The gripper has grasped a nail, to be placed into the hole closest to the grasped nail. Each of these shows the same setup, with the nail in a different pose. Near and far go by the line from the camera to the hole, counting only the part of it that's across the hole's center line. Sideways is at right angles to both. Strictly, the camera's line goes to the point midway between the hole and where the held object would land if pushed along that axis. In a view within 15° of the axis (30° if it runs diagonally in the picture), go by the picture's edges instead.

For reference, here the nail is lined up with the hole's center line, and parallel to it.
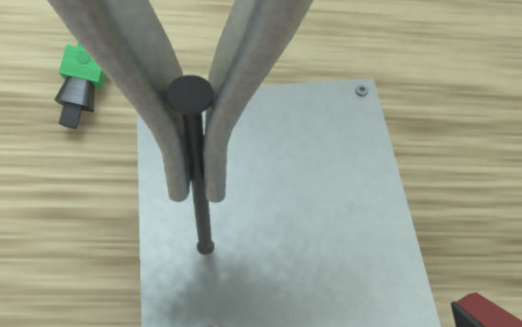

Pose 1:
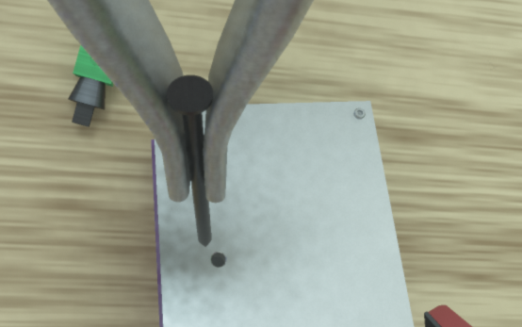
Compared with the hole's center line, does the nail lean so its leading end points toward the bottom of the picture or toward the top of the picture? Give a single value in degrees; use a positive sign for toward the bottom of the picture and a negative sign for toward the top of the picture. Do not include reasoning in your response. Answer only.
8
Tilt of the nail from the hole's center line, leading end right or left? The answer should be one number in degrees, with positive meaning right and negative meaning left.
6
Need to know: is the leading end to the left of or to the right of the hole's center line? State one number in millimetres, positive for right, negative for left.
-5.5
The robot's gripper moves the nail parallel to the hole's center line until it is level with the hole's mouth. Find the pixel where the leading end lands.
[201, 263]

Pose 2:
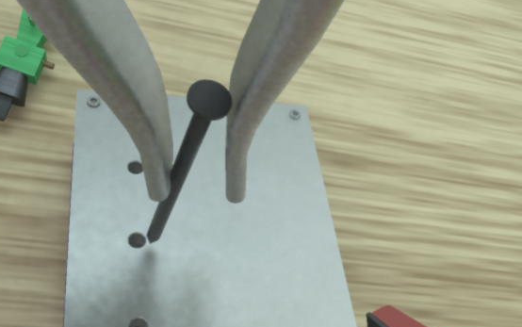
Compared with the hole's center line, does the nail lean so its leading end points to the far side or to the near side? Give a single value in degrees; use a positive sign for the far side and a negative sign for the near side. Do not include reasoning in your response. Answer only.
6
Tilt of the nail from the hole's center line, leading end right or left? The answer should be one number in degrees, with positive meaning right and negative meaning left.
-4
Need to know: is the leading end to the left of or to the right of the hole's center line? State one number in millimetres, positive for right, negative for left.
3.9
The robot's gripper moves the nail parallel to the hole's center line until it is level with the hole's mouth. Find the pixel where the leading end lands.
[149, 246]

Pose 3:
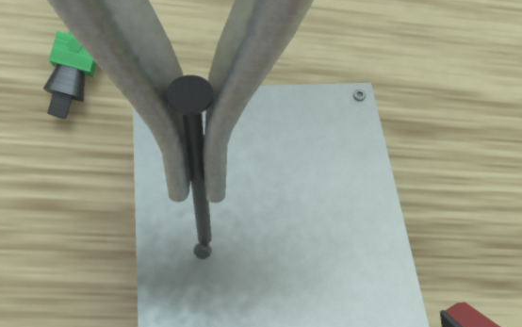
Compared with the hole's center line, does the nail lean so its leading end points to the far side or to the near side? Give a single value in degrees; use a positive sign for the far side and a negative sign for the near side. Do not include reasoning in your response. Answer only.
-3
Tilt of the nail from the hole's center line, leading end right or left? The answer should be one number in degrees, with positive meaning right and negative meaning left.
4
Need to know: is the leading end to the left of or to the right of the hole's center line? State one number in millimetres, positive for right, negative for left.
0.7
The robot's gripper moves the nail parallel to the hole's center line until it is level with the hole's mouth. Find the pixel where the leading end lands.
[205, 246]

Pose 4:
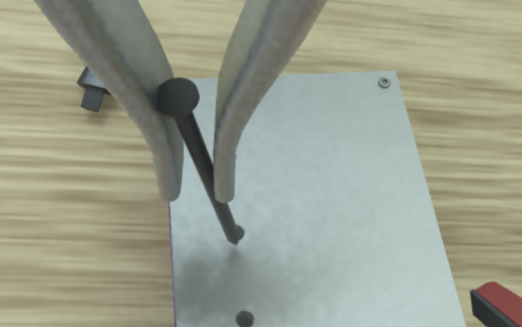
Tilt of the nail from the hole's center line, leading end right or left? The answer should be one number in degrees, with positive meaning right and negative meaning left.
12
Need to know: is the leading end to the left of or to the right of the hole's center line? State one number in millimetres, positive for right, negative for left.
0.7
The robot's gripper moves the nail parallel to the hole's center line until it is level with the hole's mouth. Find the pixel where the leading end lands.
[236, 246]

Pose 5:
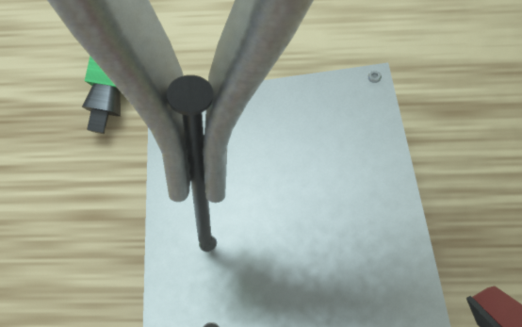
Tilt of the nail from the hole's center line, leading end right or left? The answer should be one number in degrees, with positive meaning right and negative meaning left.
-9
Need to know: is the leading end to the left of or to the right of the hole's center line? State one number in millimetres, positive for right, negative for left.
-1.0
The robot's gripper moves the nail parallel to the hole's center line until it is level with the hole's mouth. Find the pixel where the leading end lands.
[205, 246]

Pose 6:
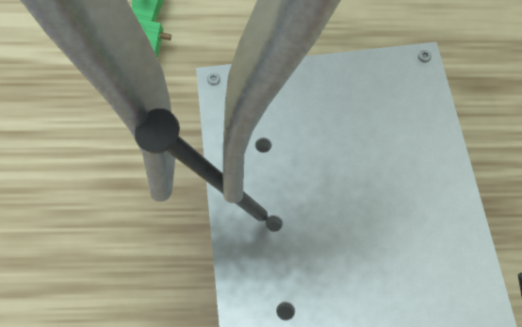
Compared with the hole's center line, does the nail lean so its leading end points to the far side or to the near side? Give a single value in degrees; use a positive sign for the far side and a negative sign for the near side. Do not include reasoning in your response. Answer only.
5
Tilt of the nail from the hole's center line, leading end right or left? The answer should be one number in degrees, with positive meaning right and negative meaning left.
16
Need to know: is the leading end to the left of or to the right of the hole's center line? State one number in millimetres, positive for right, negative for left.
-2.1
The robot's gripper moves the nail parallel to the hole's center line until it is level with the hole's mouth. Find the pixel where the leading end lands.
[266, 221]

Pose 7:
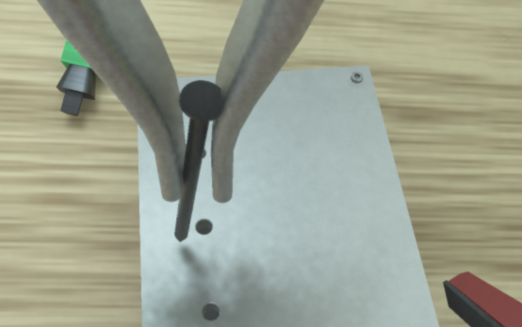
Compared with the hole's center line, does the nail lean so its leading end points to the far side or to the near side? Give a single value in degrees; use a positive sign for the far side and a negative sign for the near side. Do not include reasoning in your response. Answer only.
3
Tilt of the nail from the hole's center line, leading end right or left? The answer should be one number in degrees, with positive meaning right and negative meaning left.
-7
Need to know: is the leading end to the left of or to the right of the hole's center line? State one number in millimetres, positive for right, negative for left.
-7.6
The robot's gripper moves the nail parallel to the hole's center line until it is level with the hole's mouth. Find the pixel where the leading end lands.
[180, 243]
